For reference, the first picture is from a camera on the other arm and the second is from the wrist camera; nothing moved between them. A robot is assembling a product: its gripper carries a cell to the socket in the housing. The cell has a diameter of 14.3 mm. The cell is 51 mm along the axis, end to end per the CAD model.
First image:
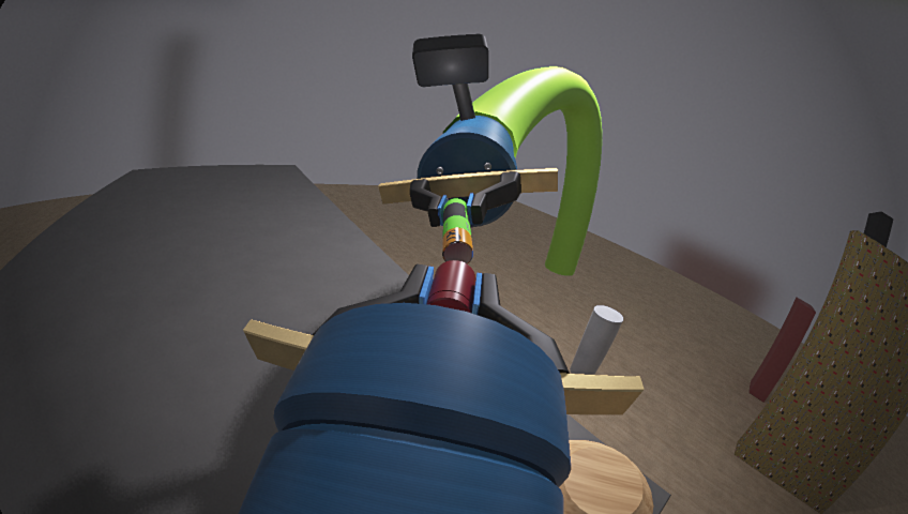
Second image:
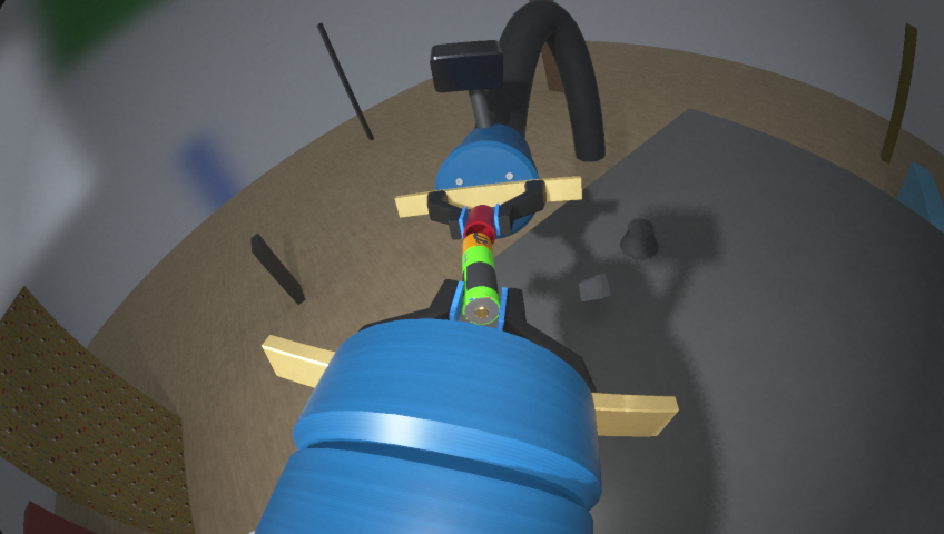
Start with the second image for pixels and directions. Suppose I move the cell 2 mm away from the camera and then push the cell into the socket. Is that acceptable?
Not yet. Swing the cell's rear end 8° left, pivoting on its tip. Then make that move, and slide it straight in.
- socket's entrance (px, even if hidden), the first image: (455, 277)
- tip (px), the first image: (457, 254)
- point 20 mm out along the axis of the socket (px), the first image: (460, 252)
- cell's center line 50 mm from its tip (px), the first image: (455, 209)
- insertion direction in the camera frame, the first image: [-0.11, 0.55, -0.82]
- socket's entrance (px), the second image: (479, 236)
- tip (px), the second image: (477, 245)
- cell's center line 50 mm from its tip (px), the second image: (481, 311)
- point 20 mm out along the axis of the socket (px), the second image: (475, 255)
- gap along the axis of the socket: 14 mm
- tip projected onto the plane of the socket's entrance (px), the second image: (479, 232)
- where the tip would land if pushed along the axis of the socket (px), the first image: (454, 272)
